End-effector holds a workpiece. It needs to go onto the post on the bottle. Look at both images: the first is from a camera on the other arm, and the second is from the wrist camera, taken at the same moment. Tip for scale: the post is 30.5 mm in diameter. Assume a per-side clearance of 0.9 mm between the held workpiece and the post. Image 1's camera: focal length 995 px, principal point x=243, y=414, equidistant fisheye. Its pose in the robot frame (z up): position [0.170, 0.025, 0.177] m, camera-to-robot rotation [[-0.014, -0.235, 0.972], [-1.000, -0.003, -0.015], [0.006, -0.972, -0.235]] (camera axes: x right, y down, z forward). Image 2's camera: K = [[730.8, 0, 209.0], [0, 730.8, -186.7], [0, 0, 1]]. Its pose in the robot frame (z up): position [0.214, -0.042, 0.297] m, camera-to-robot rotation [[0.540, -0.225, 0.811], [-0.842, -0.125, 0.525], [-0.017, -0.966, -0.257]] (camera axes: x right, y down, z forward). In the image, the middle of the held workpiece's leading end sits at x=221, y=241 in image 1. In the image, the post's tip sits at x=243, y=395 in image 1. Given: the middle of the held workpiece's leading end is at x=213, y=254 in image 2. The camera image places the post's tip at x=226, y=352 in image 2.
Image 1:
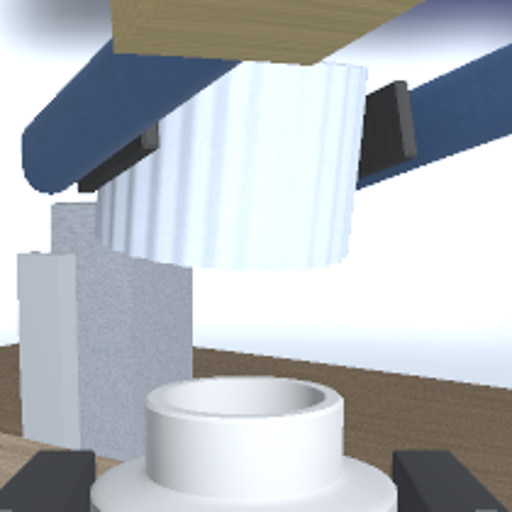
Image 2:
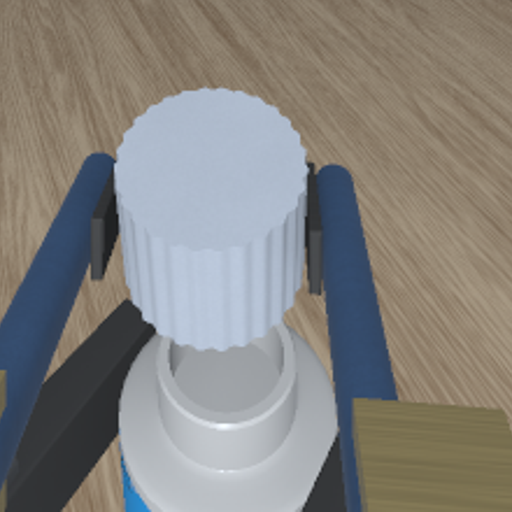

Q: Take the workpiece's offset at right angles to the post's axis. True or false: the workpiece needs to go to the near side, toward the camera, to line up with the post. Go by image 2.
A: True
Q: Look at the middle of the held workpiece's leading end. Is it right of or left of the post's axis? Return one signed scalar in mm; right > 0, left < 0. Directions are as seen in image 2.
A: -2.2
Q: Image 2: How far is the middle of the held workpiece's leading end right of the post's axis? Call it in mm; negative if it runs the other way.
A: -2.2
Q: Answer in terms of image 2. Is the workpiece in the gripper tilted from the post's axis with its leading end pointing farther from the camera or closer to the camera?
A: Farther
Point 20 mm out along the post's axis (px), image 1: x=243, y=263
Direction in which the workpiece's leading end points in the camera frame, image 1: [-0.09, 0.93, 0.37]
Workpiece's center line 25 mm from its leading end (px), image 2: x=210, y=170
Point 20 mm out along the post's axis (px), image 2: x=224, y=277
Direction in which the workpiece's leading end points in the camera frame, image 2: [0.03, 0.91, 0.41]
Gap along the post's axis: 23.3 mm
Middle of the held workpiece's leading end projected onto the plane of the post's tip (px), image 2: x=216, y=341
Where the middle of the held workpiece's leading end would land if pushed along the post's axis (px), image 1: x=222, y=393
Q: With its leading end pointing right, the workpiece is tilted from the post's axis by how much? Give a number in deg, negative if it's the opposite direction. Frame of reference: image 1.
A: -5
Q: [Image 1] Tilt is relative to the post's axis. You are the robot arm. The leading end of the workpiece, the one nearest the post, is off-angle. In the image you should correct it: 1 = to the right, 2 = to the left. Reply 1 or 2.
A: 1
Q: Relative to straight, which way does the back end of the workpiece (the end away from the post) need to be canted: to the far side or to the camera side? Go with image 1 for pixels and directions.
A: Far side
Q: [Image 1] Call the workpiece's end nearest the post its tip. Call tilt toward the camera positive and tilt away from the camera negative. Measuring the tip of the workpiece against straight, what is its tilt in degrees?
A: -8°
